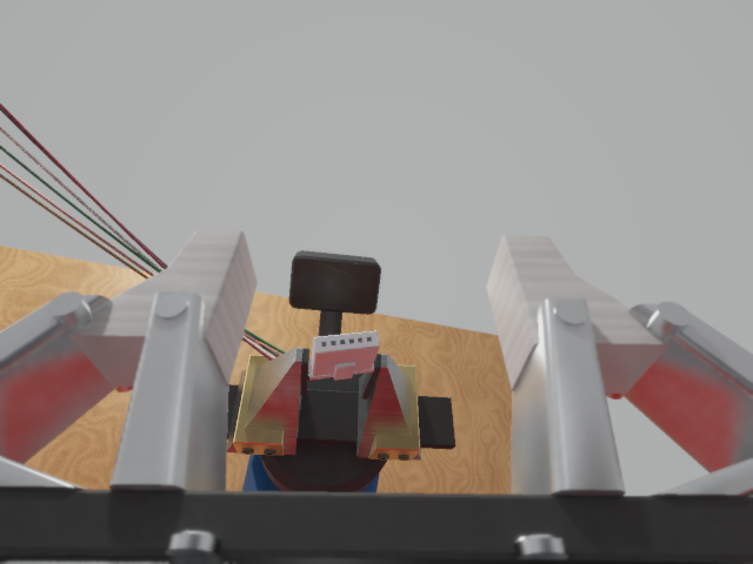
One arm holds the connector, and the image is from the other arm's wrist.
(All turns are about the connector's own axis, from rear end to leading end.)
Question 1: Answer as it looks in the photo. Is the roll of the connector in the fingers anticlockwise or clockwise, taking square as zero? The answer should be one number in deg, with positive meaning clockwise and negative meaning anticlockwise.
-11
